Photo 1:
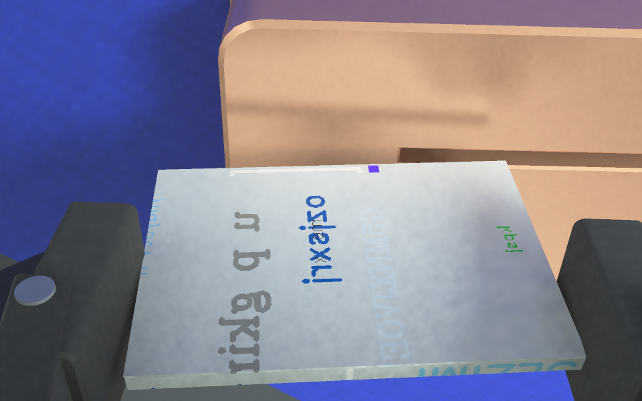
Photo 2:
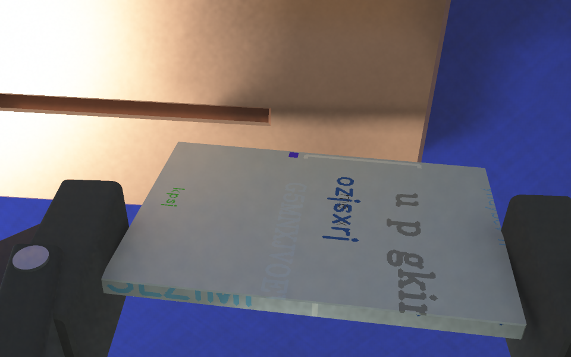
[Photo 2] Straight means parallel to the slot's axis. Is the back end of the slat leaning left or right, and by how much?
Left, 5°
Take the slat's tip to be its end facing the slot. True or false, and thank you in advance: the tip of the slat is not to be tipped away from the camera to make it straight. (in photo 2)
True
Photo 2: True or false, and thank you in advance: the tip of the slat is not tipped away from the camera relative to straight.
False
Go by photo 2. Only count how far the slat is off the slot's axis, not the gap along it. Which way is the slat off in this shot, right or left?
It's off to the right.
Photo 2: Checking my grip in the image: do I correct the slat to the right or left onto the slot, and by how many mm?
Left, 41.9 mm
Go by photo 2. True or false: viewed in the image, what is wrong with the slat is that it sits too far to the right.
True
